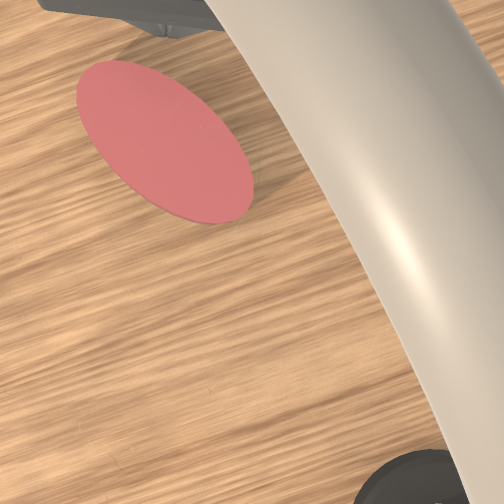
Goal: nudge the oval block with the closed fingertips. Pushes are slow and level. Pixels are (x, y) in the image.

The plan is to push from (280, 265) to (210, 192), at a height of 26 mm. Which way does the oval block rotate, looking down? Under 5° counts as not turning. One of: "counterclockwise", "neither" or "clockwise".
neither
